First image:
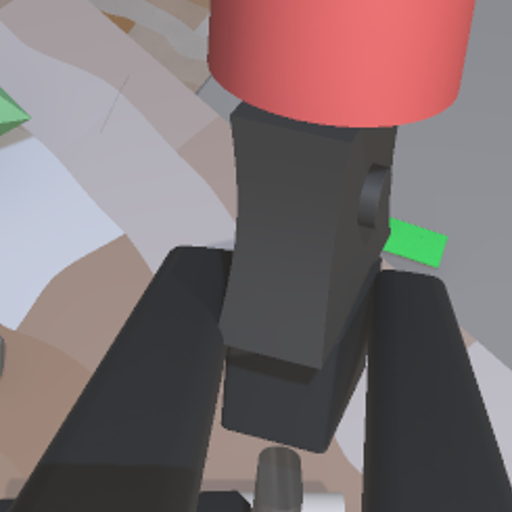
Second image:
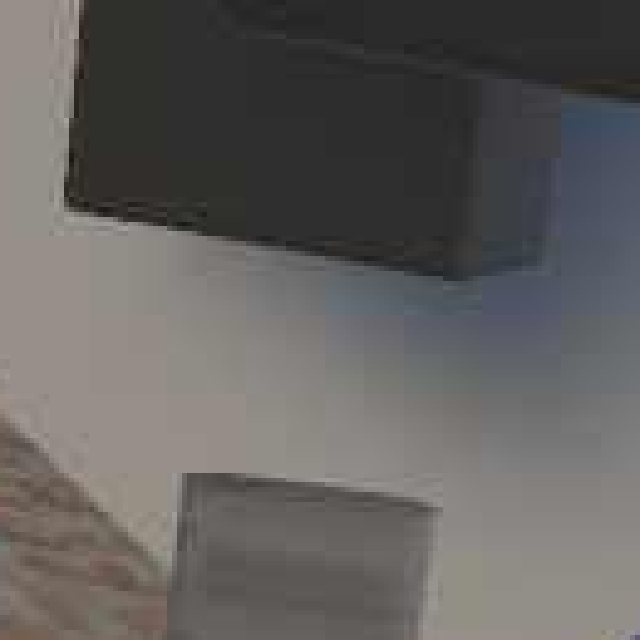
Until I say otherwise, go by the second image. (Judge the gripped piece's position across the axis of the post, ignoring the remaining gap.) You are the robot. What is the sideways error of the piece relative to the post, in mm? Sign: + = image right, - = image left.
-1.4 mm
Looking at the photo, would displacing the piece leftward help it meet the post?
No
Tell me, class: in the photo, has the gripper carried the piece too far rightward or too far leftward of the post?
It has carried it too far leftward.
